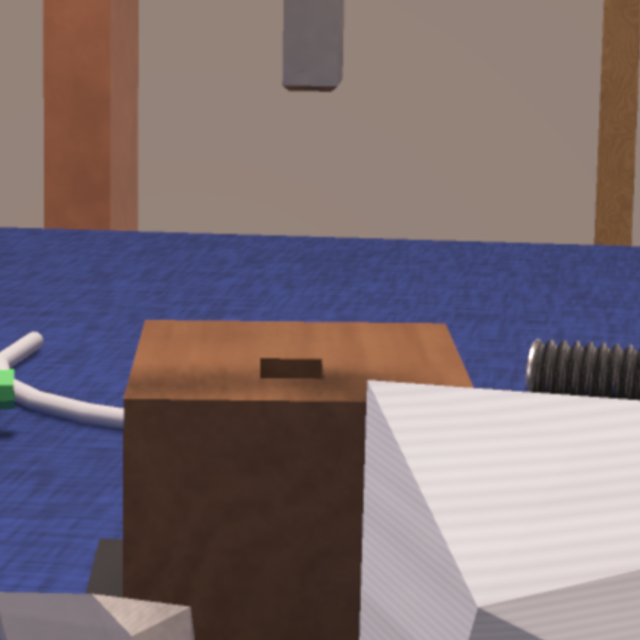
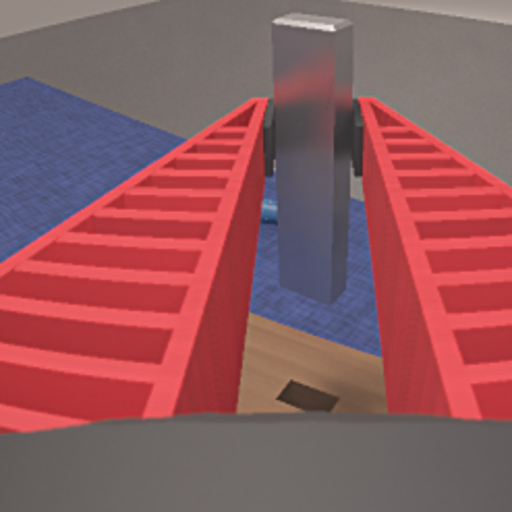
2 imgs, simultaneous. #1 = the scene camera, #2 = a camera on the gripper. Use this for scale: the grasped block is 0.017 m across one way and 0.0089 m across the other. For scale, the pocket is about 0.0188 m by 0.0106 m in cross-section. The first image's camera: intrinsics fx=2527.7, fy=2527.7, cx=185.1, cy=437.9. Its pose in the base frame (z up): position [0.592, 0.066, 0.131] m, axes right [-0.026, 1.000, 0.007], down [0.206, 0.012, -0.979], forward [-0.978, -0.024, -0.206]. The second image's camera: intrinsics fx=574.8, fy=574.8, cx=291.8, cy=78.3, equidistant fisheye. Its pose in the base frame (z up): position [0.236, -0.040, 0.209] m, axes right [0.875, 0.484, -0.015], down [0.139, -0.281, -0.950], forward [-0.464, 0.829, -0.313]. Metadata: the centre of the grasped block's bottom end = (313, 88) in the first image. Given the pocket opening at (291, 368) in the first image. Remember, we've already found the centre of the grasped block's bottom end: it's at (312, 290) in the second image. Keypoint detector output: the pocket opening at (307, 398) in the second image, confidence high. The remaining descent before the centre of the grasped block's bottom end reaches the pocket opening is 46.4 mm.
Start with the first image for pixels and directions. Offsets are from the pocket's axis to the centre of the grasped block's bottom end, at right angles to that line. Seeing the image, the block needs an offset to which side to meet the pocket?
The left
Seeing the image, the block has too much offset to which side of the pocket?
The right
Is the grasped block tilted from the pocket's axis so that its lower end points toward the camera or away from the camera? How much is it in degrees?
0 deg
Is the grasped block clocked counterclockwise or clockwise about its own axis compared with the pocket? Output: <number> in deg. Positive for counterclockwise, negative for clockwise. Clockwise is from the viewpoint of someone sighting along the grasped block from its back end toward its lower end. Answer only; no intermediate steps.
-4
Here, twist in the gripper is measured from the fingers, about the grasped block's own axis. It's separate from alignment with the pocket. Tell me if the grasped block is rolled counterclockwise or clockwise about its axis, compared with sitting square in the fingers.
Clockwise
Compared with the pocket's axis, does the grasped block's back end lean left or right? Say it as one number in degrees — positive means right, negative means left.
0
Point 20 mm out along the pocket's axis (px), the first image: (293, 249)
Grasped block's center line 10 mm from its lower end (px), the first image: (314, 26)
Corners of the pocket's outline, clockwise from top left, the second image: (290, 379), (340, 397), (326, 419), (275, 399)
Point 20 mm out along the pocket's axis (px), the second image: (307, 358)
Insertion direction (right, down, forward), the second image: [0.02, 0.95, 0.31]
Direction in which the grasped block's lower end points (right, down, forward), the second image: [0.02, 0.95, 0.31]
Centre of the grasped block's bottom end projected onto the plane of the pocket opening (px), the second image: (312, 393)
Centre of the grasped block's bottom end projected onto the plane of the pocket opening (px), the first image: (308, 368)
